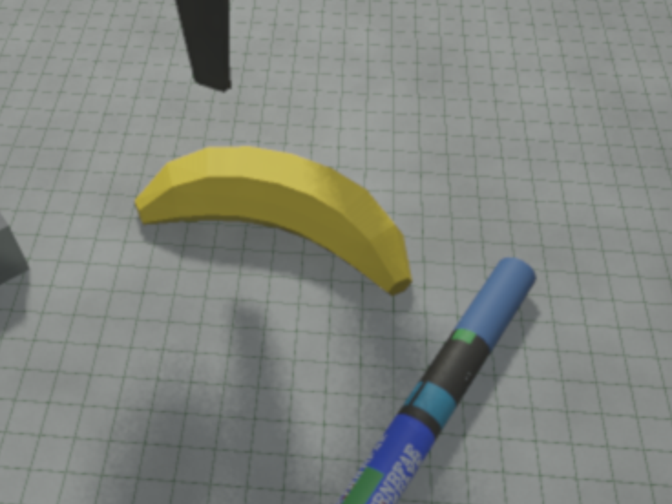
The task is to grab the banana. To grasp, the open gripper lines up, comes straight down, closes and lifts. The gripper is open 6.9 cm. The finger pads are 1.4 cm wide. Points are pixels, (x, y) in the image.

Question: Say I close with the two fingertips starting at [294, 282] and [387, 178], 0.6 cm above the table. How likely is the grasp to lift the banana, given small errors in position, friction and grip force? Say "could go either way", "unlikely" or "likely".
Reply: likely
